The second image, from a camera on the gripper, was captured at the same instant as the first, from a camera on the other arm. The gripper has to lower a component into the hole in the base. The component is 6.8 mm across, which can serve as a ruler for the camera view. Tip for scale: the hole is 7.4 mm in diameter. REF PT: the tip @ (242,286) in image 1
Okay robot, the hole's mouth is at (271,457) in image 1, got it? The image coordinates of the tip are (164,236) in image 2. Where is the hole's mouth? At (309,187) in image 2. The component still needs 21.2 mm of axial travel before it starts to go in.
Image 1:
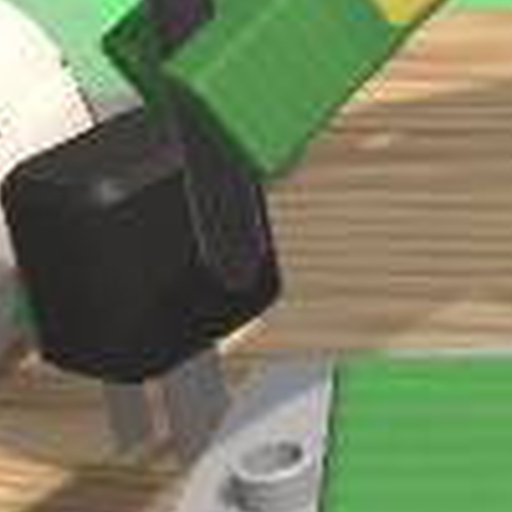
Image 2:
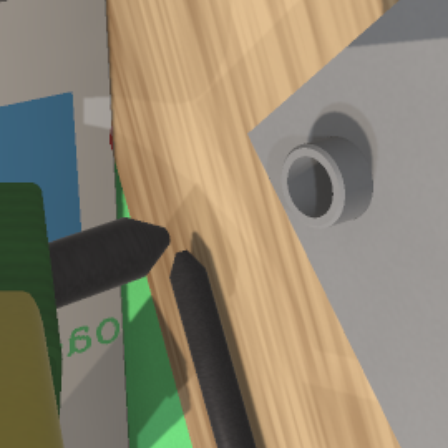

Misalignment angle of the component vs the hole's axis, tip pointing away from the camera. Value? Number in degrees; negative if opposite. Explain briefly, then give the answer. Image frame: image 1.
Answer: If it were straight, the component would be seen about 68° from end-on
It's seen about 62° from end-on
Its tail end leans 68 - 62 = 6° closer to the camera, so its tip points farther from the camera
So: 6

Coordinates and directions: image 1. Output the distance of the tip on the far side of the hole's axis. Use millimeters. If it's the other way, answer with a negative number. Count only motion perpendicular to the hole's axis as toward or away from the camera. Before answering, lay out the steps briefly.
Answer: Image 1: tip at (242,286), hole at (271,457)
Image 2: tip at (164,236), hole at (309,187)
Let g be the gap along the axis, d the offset away from image 1's camera, and s the offset to the right in image 1
s ≈ 0.7 mm
In image 1 it looks 18.9 mm out along the axis: 0.9 g + 0.44 d = 18.9
In image 2 it looks 15.8 mm out along the axis: 0.75 g - 0.55 d - 0.36 s = 15.8
Solving: g = 21.2 mm, d = -0.3 mm
So: -0.3

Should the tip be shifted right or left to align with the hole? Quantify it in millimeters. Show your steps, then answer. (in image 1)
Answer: Tip at (242,286), hole at (271,457)
Gap along the axis ≈ 21.2 mm
Pushed straight in, it lands at (278,457)
Its miss has a component of 6.6 px right
Scale that way ≈ 8.84 px/mm
Offset = 6.6 / 8.84 = 0.7 mm
So: 0.7 mm left
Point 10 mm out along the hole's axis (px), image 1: (254,378)
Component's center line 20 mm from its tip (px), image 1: (205,119)
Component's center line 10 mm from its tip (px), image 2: (85,264)
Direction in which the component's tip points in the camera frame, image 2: [0.90, -0.29, 0.32]
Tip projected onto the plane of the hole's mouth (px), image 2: (312,193)

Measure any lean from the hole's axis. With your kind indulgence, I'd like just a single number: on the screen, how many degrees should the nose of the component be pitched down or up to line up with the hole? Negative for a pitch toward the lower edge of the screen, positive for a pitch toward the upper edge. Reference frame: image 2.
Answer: -3°

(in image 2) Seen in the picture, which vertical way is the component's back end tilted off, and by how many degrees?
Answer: Down, 3°
